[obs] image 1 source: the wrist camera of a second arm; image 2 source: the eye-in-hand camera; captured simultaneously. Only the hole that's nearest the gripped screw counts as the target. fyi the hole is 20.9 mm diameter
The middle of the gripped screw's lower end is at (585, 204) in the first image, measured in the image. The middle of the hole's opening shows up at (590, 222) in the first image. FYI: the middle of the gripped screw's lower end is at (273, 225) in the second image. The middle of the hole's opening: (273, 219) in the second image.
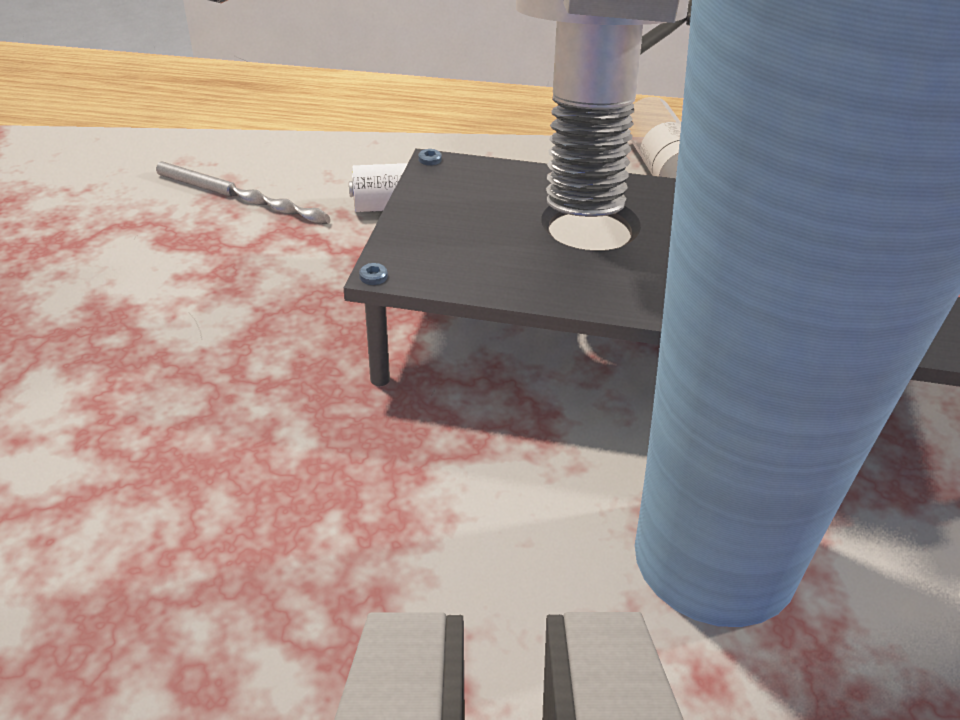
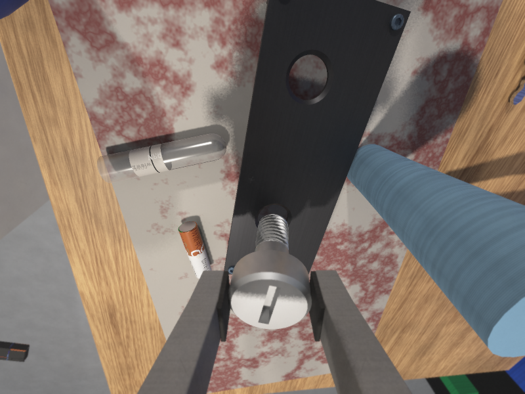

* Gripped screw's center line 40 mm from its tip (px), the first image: (598, 35)
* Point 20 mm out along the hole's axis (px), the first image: (599, 149)
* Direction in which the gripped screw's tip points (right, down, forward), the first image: [-0.02, 0.87, 0.49]
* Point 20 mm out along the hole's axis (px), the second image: (279, 238)
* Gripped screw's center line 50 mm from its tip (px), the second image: (269, 286)
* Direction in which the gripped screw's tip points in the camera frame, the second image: [0.07, -0.51, 0.86]
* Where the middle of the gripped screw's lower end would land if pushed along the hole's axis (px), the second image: (271, 221)
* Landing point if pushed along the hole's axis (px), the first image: (583, 219)

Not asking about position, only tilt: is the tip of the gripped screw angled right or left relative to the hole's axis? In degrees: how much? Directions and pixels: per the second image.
Right, 12 deg

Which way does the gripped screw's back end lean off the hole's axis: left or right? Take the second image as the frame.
Left

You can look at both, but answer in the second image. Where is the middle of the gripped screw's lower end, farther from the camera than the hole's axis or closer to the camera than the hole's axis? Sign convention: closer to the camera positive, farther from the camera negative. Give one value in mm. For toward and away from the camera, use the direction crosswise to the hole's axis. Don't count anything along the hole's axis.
-1

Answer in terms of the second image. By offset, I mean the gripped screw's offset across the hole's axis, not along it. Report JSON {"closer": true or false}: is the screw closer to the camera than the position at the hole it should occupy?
{"closer": false}

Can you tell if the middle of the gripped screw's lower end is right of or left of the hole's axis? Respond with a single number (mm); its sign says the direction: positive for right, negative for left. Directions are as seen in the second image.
-1

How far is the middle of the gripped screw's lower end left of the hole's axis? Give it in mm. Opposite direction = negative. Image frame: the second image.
1
